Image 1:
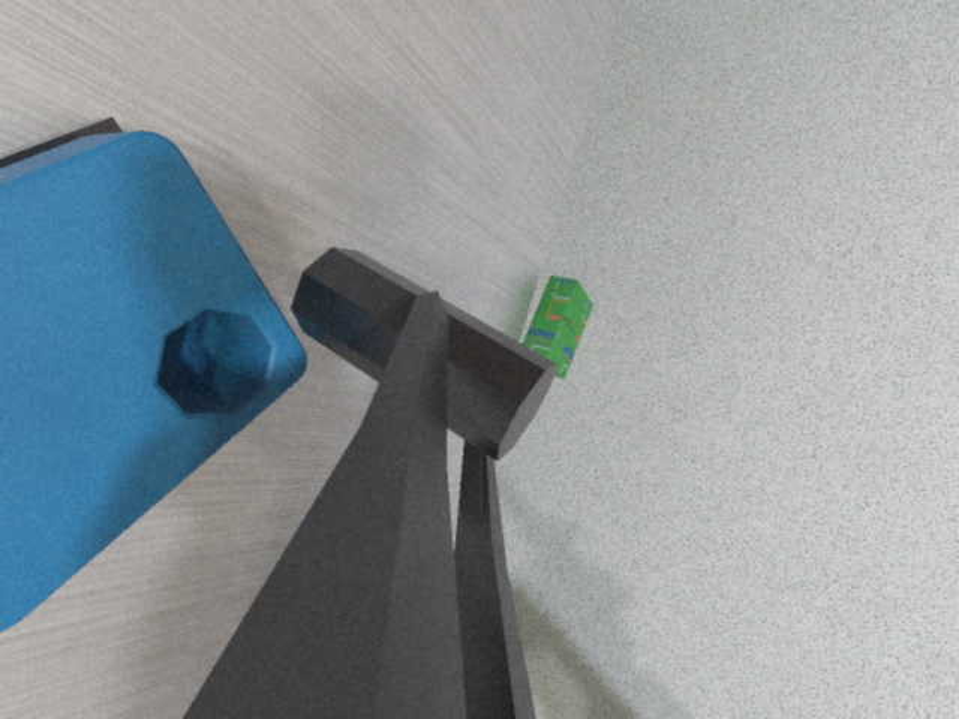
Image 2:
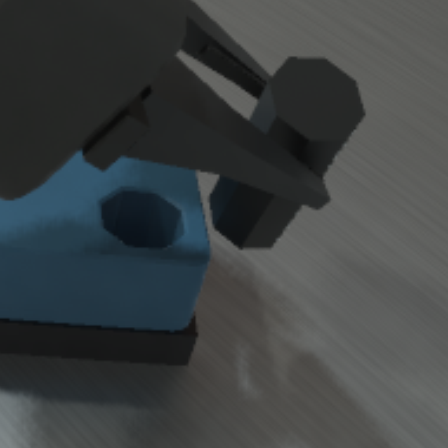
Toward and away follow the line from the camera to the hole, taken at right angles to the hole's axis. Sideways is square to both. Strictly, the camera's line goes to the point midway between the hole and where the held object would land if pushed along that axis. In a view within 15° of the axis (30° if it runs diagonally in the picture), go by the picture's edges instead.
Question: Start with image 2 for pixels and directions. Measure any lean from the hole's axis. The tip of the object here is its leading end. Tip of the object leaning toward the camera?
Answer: No

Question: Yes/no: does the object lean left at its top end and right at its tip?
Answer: no

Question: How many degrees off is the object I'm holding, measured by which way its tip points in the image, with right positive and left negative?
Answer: -6°

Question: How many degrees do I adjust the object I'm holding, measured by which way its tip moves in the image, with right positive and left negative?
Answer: 6°

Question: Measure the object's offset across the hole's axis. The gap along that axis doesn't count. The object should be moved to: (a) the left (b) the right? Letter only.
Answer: a

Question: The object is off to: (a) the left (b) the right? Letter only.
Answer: b
